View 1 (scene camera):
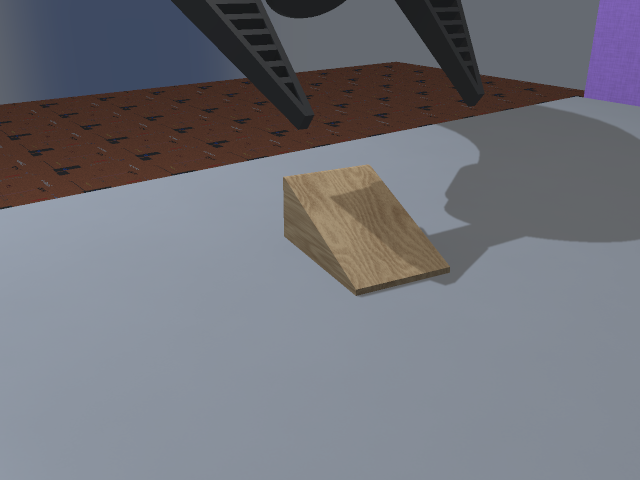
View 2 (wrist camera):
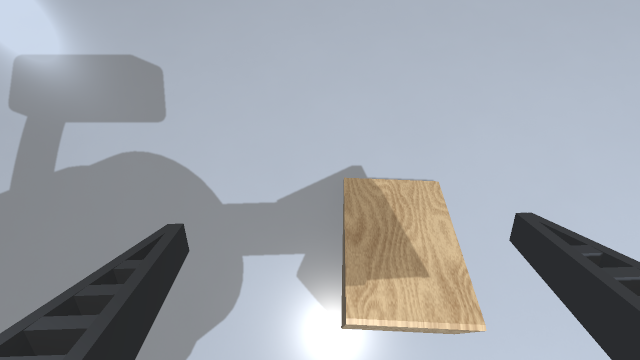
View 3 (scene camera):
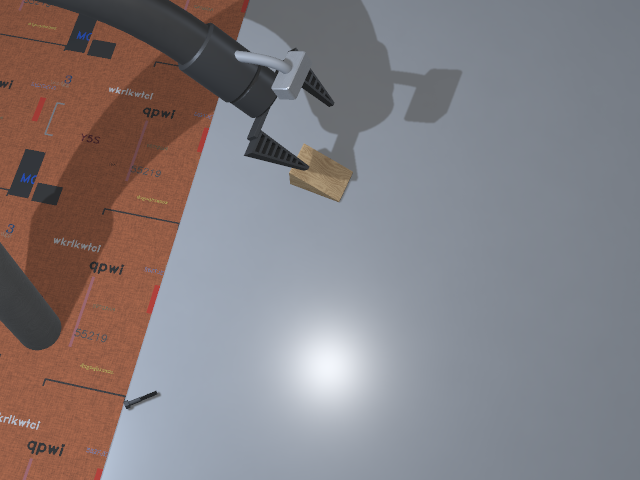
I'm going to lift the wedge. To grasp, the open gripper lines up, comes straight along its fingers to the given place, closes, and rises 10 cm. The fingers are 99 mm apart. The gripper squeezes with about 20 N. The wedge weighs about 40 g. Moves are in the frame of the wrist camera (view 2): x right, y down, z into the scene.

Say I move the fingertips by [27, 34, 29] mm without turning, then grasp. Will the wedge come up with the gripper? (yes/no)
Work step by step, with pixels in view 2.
Open fingertips: [284, 312] and [538, 303]
Their height above the table: 24 mm
Way in: clear.
The fingers overlap it by 12 mm from their tips.
Width at the pads: 50 mm
Once gripped, the pads press on it head-on.
Weight: about 40 g
Center of mass: [399, 265]
The pads can hold that.
Answer: yes
